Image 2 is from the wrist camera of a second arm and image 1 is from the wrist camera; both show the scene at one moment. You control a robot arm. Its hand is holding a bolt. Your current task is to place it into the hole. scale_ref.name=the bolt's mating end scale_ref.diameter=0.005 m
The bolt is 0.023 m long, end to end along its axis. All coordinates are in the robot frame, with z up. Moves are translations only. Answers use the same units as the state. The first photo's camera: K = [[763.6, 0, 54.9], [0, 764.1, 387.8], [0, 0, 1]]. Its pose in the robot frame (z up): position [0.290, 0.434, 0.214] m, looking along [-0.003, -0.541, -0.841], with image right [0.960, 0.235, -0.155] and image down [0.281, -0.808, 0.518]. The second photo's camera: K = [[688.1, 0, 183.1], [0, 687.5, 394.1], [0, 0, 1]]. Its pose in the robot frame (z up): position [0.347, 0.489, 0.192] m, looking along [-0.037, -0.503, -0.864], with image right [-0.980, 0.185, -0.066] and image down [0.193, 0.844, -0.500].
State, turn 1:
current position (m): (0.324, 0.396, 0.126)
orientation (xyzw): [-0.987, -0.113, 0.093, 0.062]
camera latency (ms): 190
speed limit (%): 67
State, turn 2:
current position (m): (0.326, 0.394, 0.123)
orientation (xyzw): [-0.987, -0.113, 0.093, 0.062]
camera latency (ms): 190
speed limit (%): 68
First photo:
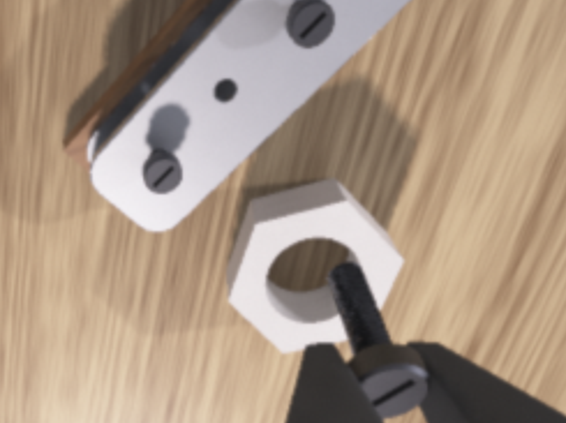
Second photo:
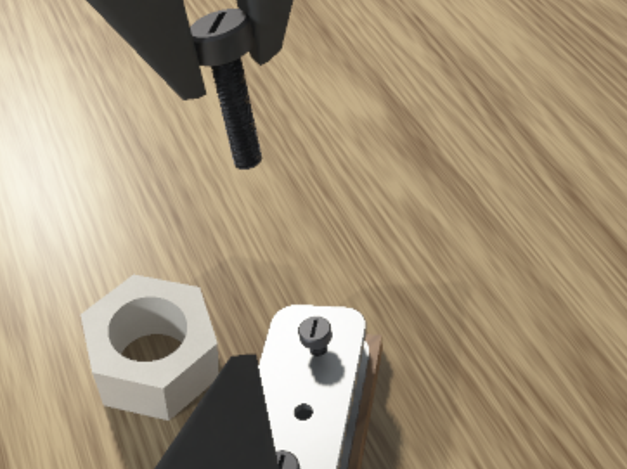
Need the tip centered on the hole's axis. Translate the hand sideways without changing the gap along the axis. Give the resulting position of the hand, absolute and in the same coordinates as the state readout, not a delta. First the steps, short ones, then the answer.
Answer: Now at (0.326, 0.394, 0.123)
Move by (0.002, -0.005, -0.001)
x: 0.326 + 0.002 = 0.328
y: 0.394 - 0.005 = 0.389
z: 0.123 - 0.001 = 0.122
So: (0.328, 0.389, 0.122)
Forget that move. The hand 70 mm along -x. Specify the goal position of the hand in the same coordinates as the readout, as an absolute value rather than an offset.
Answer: (0.256, 0.394, 0.123)
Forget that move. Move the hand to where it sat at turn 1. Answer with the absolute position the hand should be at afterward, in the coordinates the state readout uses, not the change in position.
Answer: (0.324, 0.396, 0.126)
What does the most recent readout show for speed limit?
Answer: 68%
